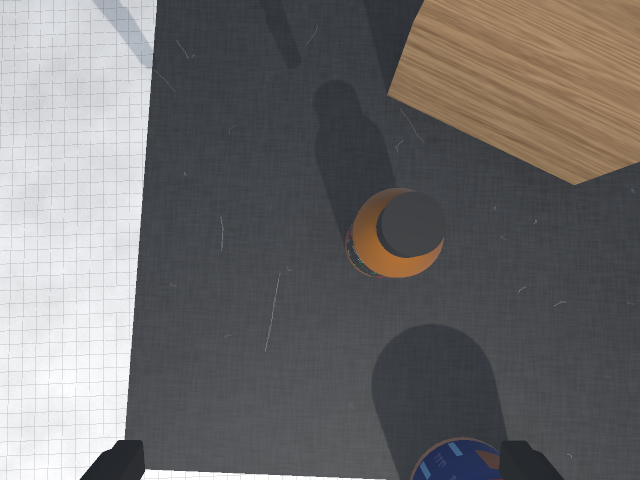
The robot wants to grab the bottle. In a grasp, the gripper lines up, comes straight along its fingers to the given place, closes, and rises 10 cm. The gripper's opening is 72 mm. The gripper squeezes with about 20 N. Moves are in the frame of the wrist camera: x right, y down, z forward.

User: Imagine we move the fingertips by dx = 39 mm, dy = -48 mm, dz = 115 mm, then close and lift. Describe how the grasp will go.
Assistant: It's held firmly, and lifts cleanly.

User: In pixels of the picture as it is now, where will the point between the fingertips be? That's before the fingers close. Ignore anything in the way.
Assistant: [402, 231]
